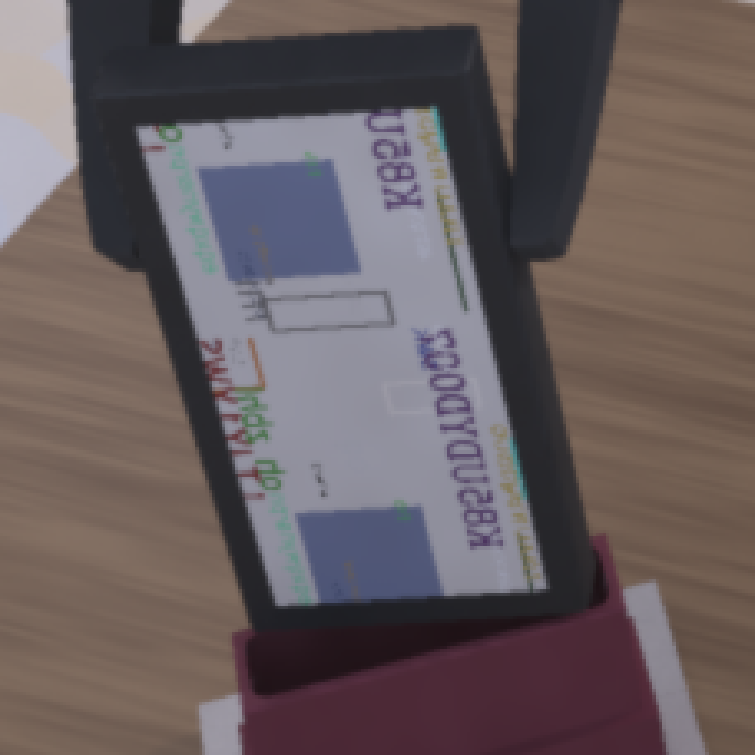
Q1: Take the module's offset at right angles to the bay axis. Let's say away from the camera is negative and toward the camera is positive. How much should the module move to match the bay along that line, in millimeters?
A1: +3.1 mm

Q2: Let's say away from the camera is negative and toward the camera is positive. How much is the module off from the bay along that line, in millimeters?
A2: -3.1 mm

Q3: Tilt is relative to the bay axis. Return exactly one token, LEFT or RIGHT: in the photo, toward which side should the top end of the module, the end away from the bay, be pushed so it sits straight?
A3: RIGHT

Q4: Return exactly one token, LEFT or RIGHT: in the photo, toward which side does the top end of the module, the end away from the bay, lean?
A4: LEFT

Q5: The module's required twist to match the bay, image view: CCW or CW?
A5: CCW

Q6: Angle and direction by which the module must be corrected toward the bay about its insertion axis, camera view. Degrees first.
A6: 18° counterclockwise

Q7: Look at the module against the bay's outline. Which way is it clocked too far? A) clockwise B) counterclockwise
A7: A
